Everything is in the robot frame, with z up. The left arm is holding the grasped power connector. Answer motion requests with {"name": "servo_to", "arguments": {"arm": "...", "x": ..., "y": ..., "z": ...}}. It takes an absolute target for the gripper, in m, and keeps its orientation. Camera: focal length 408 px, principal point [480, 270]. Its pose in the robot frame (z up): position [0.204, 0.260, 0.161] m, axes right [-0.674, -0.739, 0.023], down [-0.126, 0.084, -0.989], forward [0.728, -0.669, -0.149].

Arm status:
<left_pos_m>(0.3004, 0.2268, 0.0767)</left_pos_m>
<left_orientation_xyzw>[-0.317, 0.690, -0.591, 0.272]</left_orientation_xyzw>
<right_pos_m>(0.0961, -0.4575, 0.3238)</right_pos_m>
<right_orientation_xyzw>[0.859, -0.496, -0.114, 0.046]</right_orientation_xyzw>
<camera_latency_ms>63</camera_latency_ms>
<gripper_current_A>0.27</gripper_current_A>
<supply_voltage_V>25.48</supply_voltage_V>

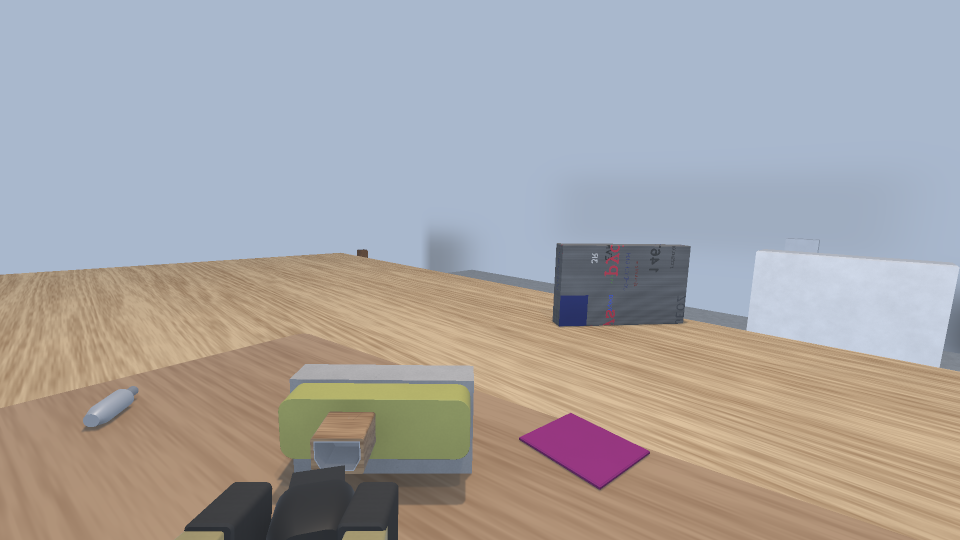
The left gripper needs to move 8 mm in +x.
{"name": "servo_to", "arguments": {"arm": "left", "x": 0.3084, "y": 0.2268, "z": 0.0767}}

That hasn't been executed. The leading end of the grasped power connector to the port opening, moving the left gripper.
{"name": "servo_to", "arguments": {"arm": "left", "x": 0.3128, "y": 0.2156, "z": 0.0758}}
